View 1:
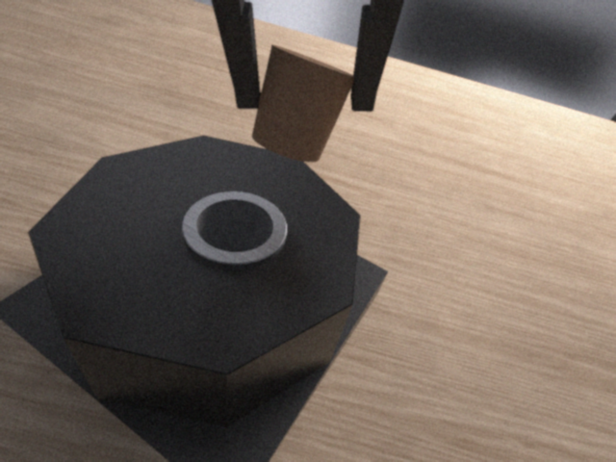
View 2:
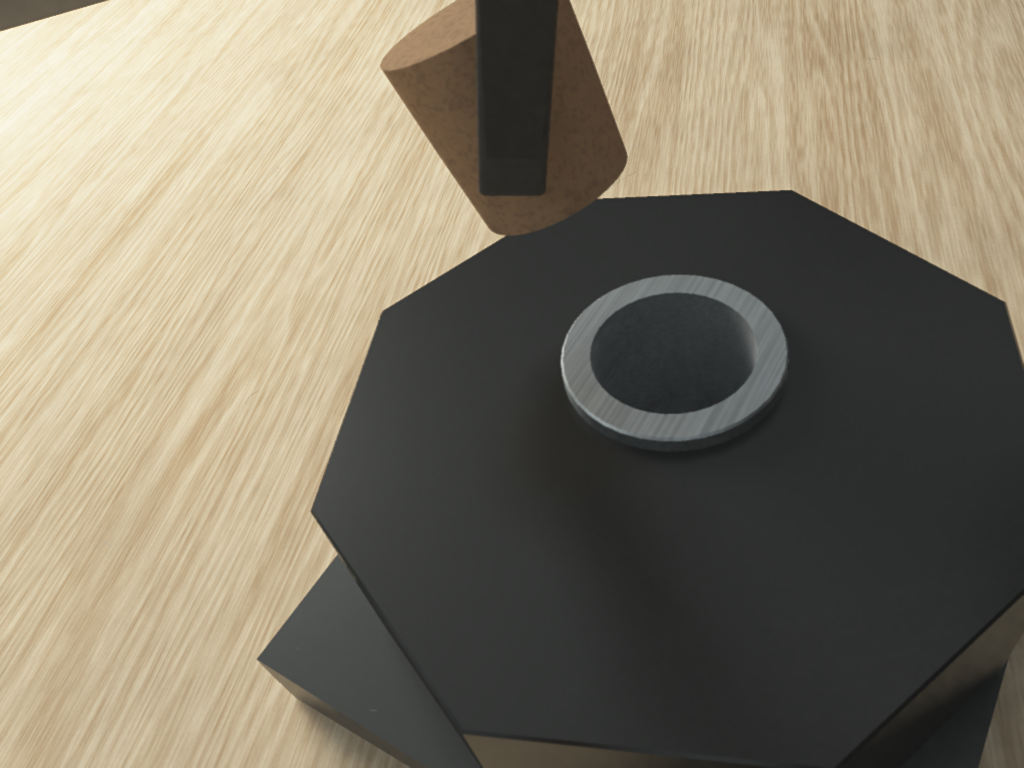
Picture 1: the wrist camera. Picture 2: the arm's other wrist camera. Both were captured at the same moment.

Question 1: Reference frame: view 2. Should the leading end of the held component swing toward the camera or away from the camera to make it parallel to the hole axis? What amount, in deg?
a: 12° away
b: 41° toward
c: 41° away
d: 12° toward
a
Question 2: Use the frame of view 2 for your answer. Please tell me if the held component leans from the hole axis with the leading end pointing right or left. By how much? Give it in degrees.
right, 17°
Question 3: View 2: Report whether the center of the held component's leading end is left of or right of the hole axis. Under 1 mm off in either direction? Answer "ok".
left
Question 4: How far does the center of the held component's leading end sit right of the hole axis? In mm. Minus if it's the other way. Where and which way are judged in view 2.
-17.0
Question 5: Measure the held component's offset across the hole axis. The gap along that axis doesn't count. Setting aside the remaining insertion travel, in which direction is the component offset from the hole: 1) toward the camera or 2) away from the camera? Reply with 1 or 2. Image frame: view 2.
2
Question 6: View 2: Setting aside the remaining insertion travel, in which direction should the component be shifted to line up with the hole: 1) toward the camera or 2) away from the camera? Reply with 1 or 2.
1
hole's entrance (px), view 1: x=235, y=224
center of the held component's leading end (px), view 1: x=286, y=147
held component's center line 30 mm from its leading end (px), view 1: x=312, y=66
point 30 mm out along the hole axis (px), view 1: x=237, y=160
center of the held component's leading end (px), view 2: x=555, y=187
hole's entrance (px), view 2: x=671, y=349
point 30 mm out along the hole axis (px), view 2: x=664, y=219
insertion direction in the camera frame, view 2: [0.18, 0.65, 0.74]
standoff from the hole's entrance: 27.0 mm
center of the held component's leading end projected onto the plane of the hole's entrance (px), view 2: x=574, y=299
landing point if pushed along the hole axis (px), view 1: x=279, y=200
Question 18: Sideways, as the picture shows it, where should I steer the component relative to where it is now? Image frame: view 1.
Further left
